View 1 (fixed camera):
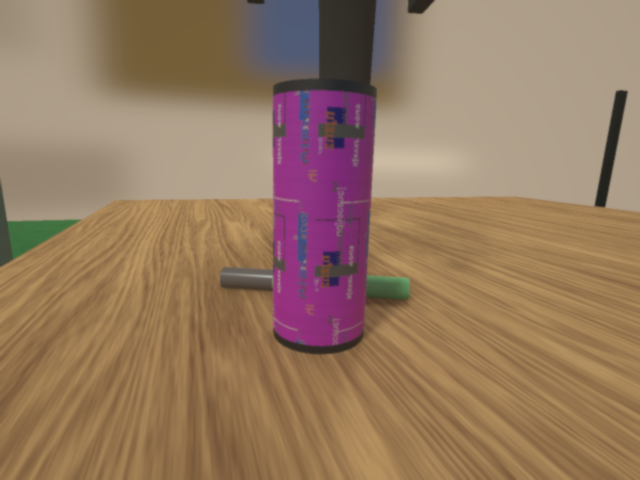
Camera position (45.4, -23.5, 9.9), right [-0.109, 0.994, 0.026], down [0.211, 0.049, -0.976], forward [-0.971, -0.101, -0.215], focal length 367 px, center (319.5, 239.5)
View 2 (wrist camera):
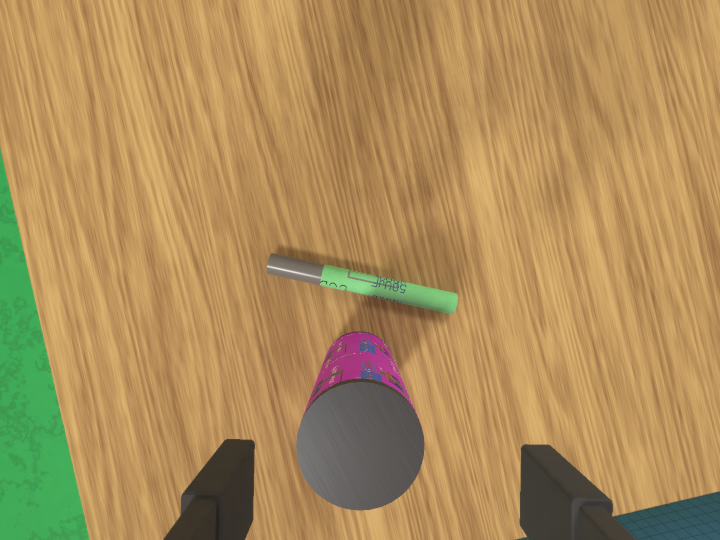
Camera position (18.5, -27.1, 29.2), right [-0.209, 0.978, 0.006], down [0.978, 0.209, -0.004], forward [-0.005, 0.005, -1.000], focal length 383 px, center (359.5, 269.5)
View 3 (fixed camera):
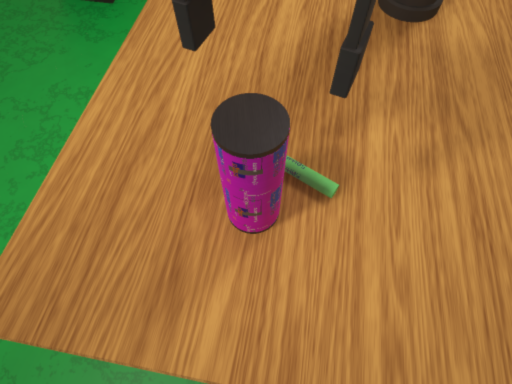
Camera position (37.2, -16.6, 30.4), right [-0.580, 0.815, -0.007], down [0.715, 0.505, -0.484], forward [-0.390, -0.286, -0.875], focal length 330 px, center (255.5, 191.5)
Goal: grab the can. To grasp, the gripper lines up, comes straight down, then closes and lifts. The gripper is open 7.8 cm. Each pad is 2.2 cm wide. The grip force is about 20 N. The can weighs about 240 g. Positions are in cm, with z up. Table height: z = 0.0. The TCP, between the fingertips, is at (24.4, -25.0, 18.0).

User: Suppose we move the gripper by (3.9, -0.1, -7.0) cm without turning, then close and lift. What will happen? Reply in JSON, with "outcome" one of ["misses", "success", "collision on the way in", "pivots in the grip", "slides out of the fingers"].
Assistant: {"outcome": "slides out of the fingers"}

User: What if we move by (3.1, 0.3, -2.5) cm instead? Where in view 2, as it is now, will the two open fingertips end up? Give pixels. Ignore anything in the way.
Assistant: (262, 529) and (480, 532)

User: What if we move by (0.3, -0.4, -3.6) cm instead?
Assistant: (268, 435) and (469, 439)

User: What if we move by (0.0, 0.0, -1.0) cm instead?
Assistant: (262, 463) and (506, 468)

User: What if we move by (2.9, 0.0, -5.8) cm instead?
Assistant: (276, 472) and (450, 475)

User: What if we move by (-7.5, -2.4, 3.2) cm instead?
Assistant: (179, 193) and (546, 201)

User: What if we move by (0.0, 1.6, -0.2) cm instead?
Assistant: (308, 489) and (569, 493)

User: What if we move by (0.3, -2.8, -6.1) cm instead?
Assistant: (229, 401) and (401, 404)
